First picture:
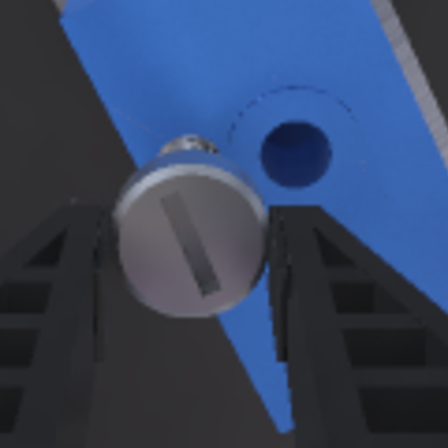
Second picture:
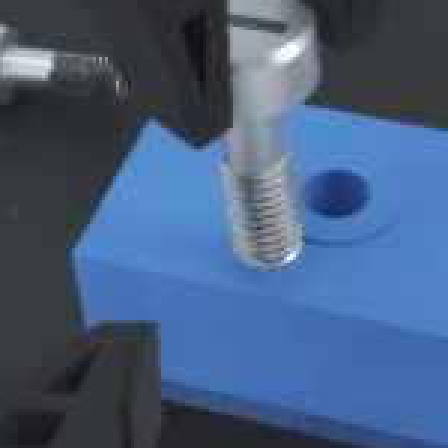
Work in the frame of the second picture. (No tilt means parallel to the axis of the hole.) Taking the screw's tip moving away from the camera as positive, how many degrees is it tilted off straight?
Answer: -3°

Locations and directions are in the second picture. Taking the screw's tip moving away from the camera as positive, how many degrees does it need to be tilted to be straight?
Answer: 3°

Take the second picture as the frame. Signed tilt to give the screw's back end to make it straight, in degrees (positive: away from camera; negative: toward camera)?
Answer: -3°

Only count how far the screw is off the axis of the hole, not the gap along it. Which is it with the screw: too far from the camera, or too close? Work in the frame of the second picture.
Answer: Too close to the camera, 12 mm.

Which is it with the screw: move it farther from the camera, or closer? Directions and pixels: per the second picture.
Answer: Move it farther from the camera, 12 mm.

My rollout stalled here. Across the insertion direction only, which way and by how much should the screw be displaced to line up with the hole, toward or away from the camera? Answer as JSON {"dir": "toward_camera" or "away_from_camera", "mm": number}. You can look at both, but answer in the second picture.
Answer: {"dir": "away_from_camera", "mm": 12}

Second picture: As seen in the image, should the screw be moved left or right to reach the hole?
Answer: Right

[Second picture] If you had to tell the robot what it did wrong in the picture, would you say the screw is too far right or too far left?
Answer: I'd say it's too far left.

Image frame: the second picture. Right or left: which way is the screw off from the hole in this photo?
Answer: It's off to the left.

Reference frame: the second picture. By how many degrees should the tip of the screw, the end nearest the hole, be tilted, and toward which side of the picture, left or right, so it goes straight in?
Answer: 3° to the left
